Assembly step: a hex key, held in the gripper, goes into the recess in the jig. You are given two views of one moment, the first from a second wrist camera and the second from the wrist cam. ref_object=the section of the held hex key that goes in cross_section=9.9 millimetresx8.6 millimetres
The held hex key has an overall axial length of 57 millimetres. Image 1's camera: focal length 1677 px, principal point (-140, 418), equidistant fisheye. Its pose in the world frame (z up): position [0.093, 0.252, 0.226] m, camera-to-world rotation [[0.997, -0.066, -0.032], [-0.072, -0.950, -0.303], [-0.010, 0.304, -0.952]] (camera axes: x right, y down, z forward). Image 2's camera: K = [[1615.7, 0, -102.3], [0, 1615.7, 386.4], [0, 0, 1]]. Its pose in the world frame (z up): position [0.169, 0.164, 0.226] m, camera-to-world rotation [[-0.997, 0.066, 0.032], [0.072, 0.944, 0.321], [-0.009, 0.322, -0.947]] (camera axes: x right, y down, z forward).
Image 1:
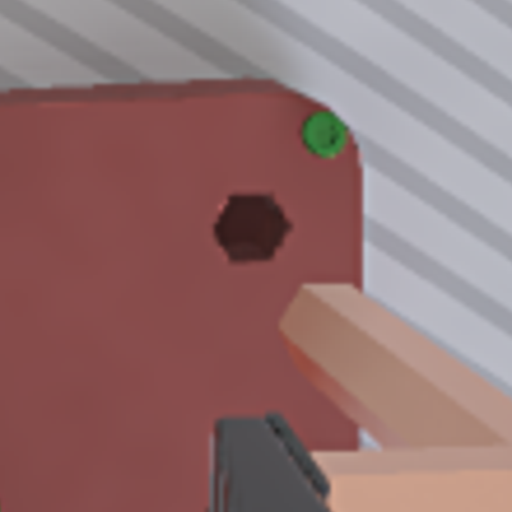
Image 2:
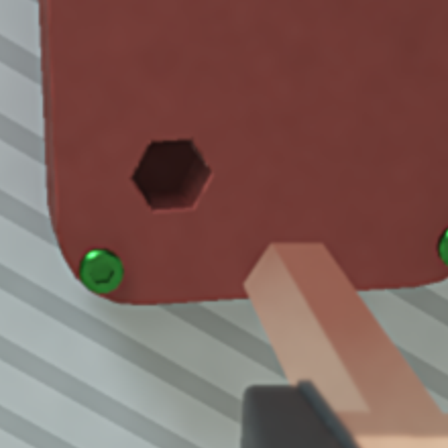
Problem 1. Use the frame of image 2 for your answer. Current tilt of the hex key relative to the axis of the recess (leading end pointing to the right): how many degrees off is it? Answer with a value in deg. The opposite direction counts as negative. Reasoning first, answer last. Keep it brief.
Leading end at (292, 283)
30 mm back along its center line: (348, 379)
If it were straight, that would be at (373, 378)
The difference has a component of 25.1 px to the left
At about 12.19 px/mm, that's 25.1 / 12.19 = 2.1 mm
Its back end leans asin(2.1 / 30) = 4° that way, so its leading end points to the right
So: 4
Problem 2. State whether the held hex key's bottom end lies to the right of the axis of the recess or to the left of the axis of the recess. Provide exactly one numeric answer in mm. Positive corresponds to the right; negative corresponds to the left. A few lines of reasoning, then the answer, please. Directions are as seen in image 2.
Leading end at (292, 283), recess at (172, 175)
Gap along the axis ≈ 52.0 mm
Pushed straight in, it lands at (204, 179)
Its miss has a component of 32.3 px to the right
Scale that way ≈ 7.69 px/mm
Offset = 32.3 / 7.69 = 4.2 mm
So: 4.2
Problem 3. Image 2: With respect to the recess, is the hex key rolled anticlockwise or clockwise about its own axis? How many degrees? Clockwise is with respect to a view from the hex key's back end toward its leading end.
4° clockwise
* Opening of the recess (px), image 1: (251, 227)
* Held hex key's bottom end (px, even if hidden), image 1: (321, 325)
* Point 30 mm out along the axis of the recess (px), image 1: (308, 280)
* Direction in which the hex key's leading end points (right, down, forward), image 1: [-0.06, -0.30, 0.95]
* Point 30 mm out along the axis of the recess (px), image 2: (212, 228)
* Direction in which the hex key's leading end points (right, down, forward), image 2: [0.08, -0.32, 0.94]
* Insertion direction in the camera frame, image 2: [0.01, -0.32, 0.95]
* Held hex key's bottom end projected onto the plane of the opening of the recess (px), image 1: (220, 223)
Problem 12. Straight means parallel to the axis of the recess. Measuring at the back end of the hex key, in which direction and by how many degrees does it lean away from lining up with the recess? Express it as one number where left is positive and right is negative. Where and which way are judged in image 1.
-4°
